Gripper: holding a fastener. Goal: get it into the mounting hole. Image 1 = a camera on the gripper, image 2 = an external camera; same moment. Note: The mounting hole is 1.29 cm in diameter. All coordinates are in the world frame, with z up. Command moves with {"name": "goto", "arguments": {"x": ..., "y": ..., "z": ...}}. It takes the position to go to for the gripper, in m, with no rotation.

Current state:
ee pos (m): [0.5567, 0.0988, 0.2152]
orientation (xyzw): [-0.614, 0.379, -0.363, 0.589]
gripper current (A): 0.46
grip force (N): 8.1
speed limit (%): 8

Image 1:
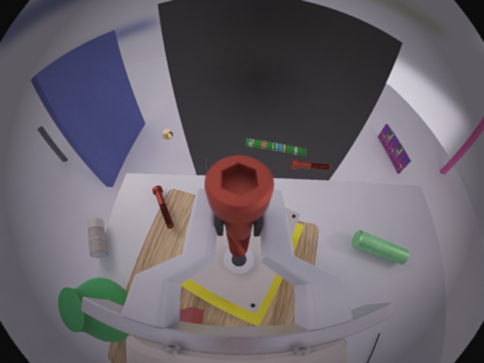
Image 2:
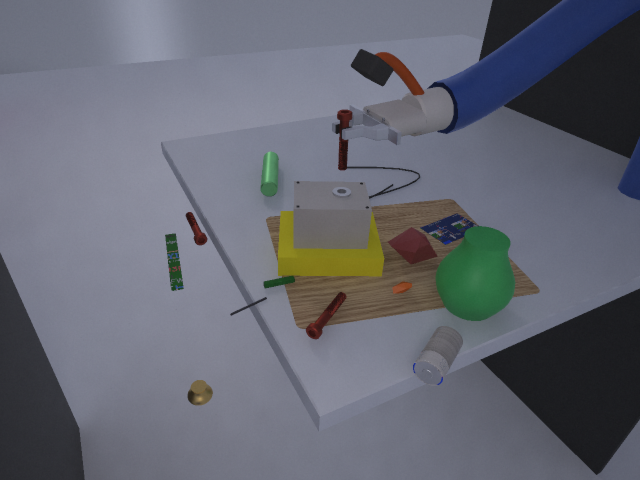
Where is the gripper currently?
[0.5567, 0.0988, 0.2152]

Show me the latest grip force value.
8.1 N
